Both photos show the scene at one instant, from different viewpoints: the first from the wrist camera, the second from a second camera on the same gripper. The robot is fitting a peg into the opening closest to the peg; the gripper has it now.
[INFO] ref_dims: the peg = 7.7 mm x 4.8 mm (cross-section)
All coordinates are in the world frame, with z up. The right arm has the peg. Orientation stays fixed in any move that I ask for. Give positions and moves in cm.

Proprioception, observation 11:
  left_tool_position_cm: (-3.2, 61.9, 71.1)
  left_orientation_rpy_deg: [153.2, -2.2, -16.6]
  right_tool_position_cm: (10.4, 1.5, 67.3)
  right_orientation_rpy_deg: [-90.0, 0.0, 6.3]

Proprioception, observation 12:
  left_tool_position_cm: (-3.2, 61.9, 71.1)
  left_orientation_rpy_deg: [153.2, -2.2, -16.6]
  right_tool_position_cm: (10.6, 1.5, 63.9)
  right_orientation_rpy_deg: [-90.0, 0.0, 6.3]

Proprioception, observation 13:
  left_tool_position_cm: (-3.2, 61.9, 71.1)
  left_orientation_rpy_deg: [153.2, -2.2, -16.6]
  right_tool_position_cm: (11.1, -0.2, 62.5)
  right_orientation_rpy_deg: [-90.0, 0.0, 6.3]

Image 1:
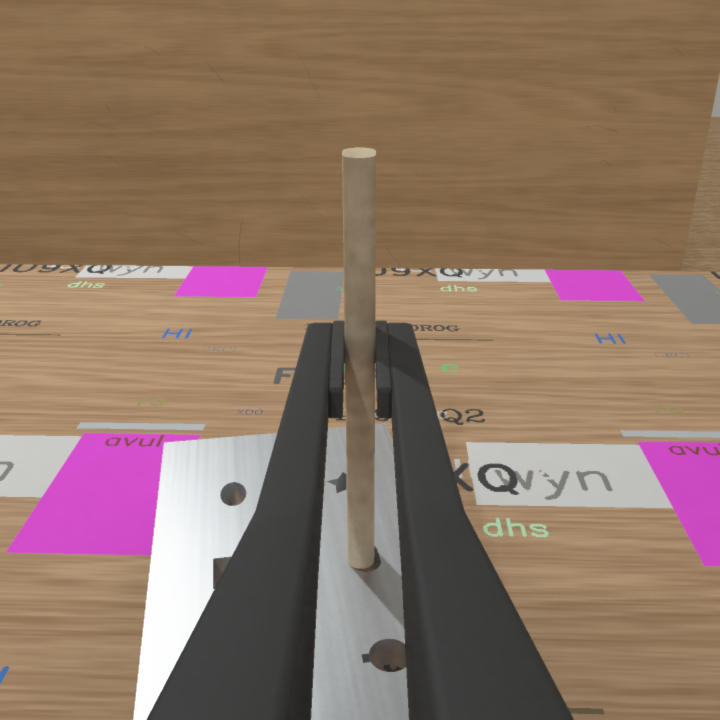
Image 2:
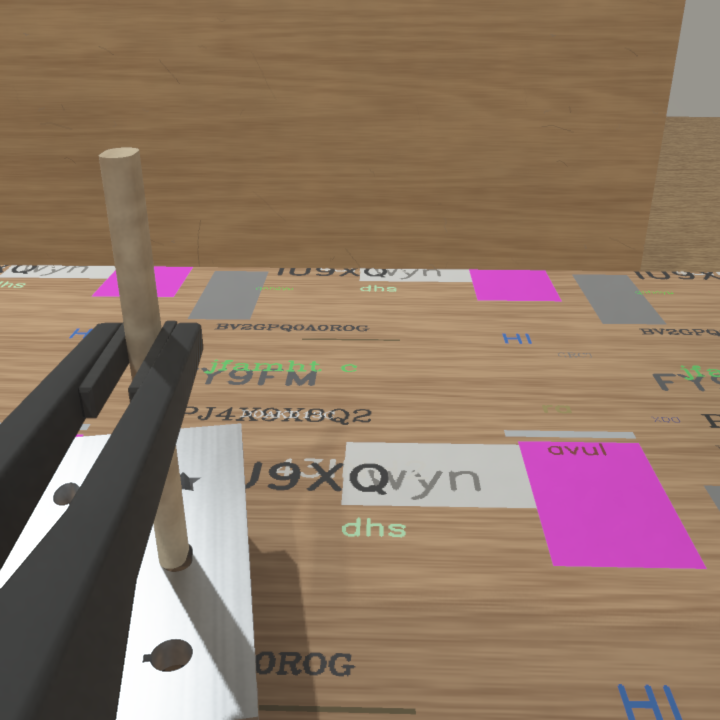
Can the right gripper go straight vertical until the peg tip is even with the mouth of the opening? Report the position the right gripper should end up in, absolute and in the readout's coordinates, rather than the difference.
(11.1, -0.2, 62.5)
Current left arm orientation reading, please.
[153.2, -2.2, -16.6]
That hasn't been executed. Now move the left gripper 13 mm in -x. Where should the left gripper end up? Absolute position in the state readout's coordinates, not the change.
(-4.5, 61.9, 71.1)
